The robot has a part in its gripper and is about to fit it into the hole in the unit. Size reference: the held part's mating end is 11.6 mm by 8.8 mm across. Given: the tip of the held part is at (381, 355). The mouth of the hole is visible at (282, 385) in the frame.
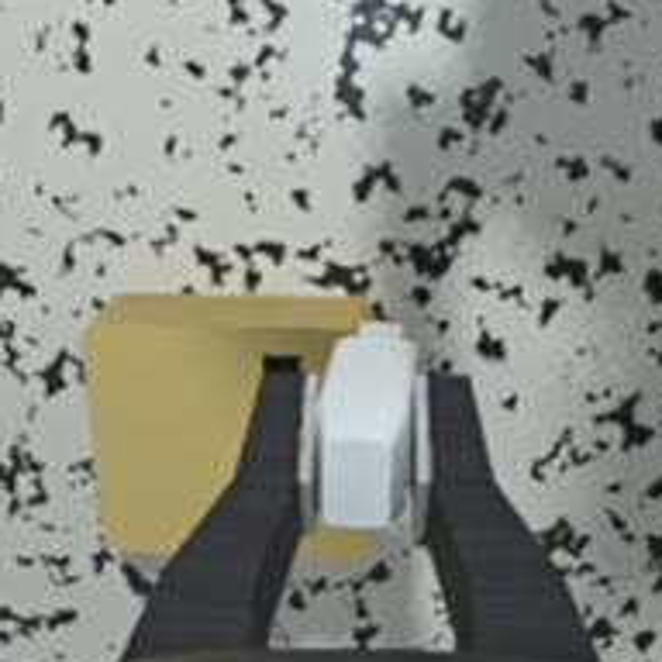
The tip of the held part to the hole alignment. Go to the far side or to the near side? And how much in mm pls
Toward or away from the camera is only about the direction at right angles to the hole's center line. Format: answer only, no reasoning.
far side, 12.7 mm
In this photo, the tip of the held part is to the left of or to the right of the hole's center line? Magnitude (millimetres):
right, 16.6 mm
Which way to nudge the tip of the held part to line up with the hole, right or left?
left
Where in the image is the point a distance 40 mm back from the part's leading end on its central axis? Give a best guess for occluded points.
(359, 469)
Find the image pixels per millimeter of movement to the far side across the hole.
5.0
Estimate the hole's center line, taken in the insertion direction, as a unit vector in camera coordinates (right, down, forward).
[0.02, -0.24, 0.97]
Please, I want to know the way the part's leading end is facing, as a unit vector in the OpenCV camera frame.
[0.10, -0.23, 0.97]
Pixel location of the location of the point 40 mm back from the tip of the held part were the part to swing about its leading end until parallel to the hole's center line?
(385, 470)
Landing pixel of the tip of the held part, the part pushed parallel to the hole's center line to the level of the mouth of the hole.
(380, 331)
